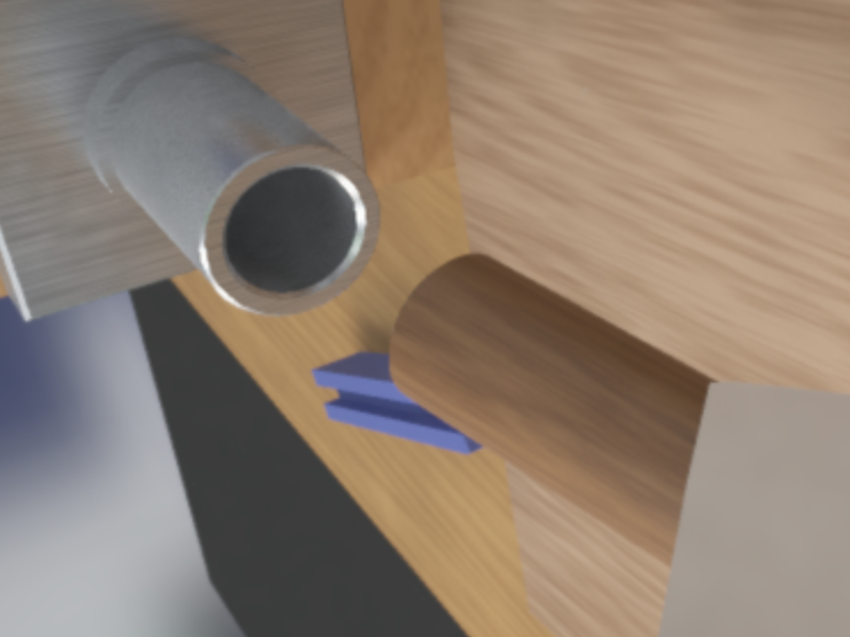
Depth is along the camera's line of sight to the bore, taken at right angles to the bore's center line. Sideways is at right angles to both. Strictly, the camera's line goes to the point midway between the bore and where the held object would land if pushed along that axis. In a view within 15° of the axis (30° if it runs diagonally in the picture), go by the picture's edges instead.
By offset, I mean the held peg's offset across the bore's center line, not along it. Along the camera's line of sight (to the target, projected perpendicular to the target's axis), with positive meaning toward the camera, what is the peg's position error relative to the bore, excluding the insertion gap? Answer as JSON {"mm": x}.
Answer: {"mm": 4.6}
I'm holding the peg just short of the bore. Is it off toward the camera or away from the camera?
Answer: It's off toward the camera.
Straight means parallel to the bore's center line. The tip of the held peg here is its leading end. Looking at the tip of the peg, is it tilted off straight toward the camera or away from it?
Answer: Toward
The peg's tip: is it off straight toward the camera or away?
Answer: Toward, by 11.4°.
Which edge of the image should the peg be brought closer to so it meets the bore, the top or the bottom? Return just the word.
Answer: bottom
